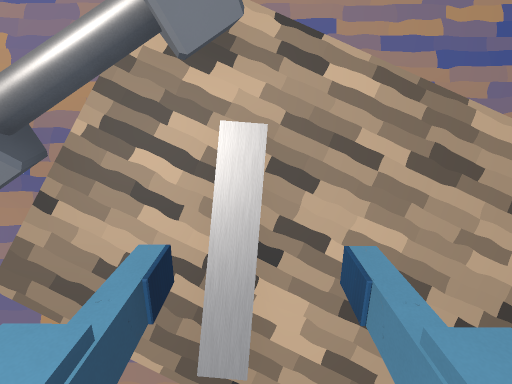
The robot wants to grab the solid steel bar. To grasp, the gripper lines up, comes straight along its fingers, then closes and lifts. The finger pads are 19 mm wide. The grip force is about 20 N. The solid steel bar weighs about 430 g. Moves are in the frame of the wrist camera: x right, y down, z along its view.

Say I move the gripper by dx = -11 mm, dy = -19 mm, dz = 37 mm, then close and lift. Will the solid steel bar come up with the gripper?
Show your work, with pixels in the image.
Open fingertips: [173, 213] and [301, 214]
Their height above the table: 10 mm
Way in: clear.
The fingers overlap it by 7 mm from their tips.
Width at the pads: 28 mm
Once gripped, the pads press on it about 10° from head-on.
Weight: about 430 g
Center of mass: [234, 245]
The pads can hold that.
Answer: Yes

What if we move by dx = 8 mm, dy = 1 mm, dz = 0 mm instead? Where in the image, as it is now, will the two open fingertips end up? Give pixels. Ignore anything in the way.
[190, 265] and [359, 266]

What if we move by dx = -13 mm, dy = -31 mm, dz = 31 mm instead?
[166, 192] and [299, 193]
